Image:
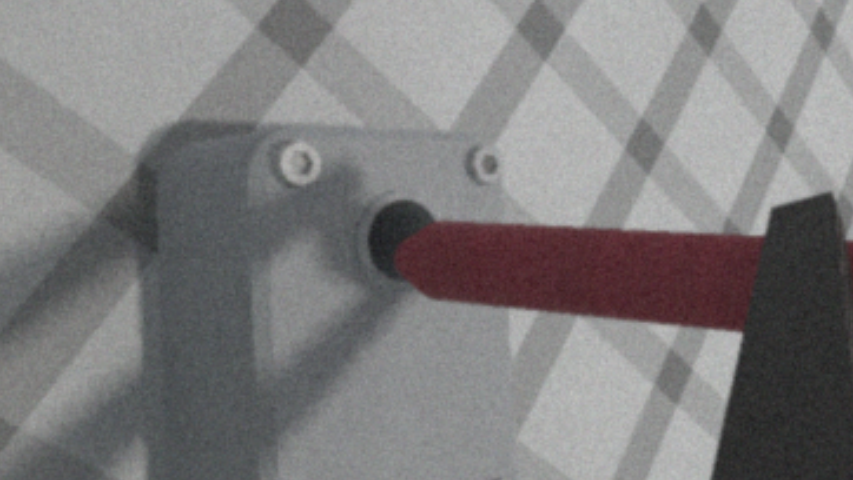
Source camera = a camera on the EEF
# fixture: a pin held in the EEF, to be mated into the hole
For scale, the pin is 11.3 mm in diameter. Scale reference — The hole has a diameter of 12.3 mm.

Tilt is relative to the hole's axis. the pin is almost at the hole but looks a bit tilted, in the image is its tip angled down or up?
its tip is angled up.

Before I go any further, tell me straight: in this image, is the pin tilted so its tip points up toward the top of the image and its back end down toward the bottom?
Yes

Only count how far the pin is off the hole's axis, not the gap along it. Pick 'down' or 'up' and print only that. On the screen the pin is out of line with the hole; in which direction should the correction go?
up

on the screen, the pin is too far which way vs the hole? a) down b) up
a

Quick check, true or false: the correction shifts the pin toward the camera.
False

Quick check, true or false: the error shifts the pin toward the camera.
True

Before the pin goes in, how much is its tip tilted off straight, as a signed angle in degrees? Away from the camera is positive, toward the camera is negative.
-3°

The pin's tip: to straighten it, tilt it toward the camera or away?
Away, by 3°.
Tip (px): [410, 257]
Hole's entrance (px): [405, 240]
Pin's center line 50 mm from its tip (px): [686, 279]
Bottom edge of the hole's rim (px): [406, 282]

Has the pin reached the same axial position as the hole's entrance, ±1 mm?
No
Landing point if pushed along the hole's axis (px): [392, 258]
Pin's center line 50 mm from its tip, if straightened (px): [674, 247]
